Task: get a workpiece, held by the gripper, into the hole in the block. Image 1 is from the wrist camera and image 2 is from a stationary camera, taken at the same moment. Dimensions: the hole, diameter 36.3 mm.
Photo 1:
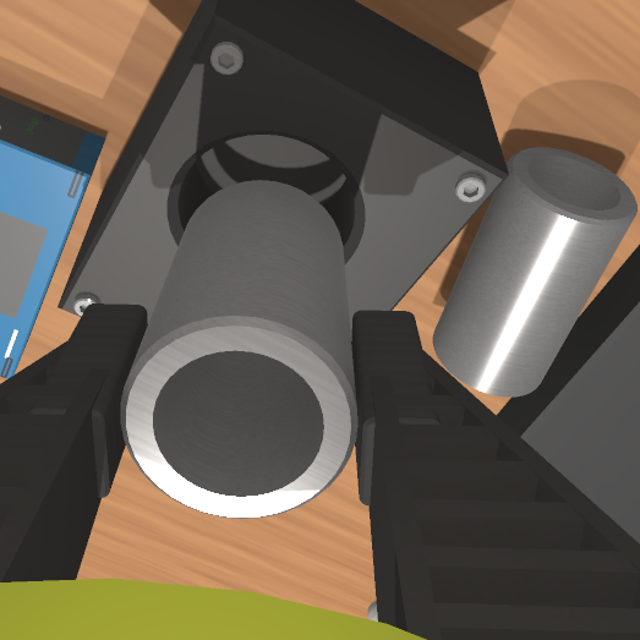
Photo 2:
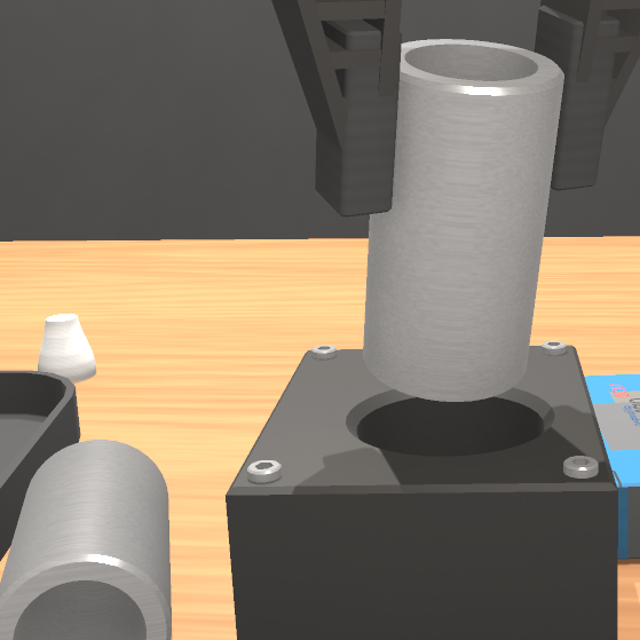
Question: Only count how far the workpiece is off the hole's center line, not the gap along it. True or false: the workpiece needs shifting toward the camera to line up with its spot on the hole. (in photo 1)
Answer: True
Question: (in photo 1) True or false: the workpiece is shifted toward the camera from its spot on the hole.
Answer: False
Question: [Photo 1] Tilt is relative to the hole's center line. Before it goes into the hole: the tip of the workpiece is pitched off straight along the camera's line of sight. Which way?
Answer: Away from the lens
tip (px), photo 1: (262, 258)
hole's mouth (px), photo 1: (265, 217)
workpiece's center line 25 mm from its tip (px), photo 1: (253, 316)
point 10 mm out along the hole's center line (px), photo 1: (262, 247)
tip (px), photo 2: (444, 355)
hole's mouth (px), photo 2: (449, 415)
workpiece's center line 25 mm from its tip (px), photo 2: (455, 237)
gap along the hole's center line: 12 mm
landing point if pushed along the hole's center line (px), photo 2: (446, 413)
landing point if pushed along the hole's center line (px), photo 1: (265, 223)
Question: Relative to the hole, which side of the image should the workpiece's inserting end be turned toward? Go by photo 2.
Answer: Right
